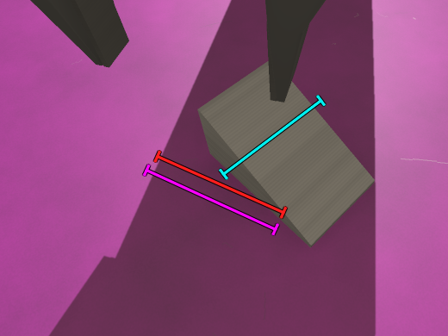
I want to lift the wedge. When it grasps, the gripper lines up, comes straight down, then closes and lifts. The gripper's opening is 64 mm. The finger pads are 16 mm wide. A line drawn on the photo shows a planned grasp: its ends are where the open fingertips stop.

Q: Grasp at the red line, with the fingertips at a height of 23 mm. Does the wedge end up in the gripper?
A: No.
